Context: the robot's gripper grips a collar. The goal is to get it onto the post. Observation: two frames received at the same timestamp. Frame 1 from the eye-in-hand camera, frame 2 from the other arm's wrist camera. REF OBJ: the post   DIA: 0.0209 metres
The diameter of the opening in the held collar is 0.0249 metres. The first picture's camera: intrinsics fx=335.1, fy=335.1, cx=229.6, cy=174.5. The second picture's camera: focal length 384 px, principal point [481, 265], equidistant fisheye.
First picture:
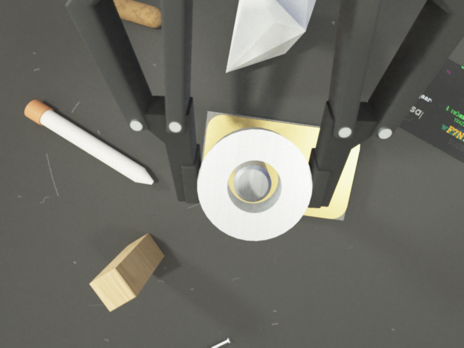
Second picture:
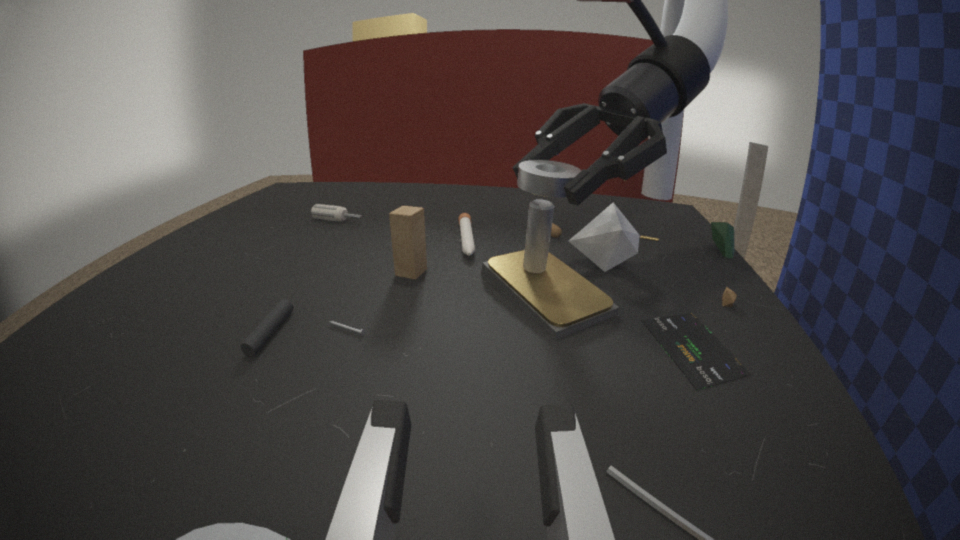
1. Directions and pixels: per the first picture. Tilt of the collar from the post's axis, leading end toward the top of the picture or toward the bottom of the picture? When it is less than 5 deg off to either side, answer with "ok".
ok
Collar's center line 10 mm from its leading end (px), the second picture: [550, 175]
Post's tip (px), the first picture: [252, 184]
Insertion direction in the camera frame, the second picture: [-0.04, 0.87, 0.50]
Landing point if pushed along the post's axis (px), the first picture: [252, 173]
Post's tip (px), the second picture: [542, 203]
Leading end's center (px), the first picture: [253, 179]
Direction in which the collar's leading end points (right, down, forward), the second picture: [-0.04, 0.87, 0.50]
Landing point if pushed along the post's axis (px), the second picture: [547, 201]

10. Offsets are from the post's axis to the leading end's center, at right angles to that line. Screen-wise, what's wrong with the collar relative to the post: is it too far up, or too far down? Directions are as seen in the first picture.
It's too far up on the screen.

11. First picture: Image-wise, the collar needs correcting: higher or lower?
Lower

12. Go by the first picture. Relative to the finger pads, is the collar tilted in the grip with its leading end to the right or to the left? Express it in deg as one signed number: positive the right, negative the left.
0.0
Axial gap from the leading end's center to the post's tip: 13 mm
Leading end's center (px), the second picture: [548, 186]
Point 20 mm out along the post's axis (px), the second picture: [544, 179]
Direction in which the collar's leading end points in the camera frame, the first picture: [0.03, -0.21, 0.98]
